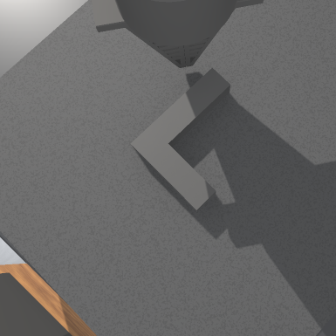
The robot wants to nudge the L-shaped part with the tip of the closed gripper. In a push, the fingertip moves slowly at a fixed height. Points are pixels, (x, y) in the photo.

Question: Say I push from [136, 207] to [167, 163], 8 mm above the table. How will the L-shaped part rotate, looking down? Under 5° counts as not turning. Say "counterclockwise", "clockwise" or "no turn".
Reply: no turn
